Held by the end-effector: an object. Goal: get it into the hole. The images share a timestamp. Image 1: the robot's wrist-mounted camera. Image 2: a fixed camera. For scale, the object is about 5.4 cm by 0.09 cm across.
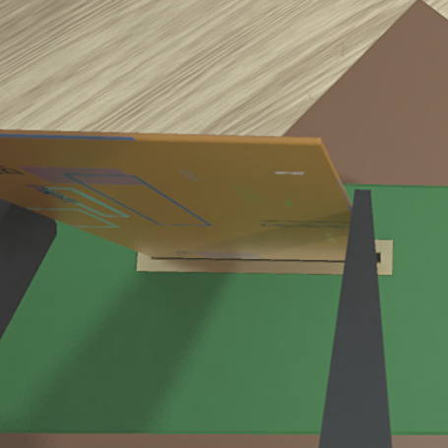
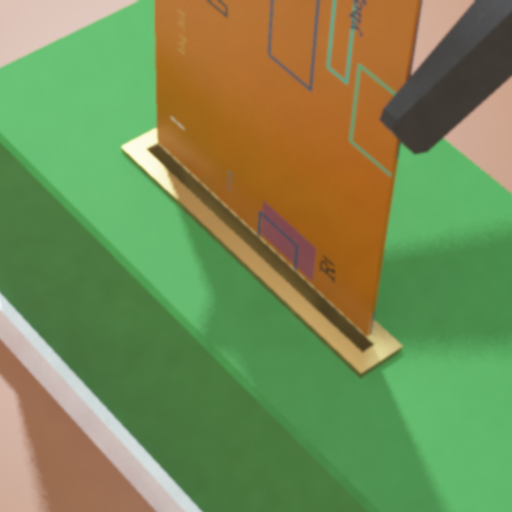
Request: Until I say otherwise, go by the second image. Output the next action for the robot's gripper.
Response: It's lined up and straight, so push it straight in.
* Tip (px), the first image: [265, 257]
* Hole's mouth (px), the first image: [266, 255]
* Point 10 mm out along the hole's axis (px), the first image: [255, 248]
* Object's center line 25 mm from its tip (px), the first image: [235, 237]
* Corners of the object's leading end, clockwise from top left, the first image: [157, 253], [370, 257], [370, 261], [157, 257]
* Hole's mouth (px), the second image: [255, 241]
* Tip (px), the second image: [259, 233]
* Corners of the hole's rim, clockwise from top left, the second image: [147, 149], [158, 142], [374, 343], [362, 350]
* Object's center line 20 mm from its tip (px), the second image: [264, 146]
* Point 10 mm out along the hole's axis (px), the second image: [257, 199]
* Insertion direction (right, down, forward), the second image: [-0.04, 0.61, 0.79]
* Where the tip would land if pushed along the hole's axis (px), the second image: [258, 239]
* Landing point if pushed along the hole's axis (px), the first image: [266, 258]
